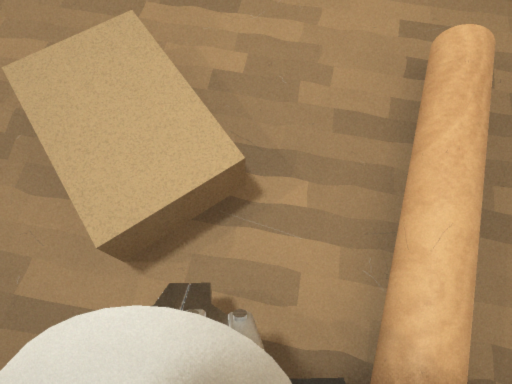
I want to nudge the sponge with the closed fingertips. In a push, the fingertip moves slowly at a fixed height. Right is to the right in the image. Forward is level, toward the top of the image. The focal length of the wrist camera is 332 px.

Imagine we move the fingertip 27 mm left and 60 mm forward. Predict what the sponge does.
It slides along with almost no turn.

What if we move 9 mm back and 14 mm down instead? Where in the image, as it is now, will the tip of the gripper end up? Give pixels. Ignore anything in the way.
(195, 330)
